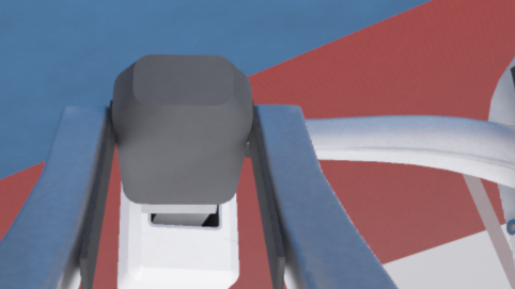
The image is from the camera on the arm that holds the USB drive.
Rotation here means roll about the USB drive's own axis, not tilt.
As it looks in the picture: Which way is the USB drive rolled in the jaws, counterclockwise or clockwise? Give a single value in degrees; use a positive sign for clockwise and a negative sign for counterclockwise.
0
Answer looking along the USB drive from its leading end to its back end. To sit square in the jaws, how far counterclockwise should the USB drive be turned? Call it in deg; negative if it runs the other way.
0
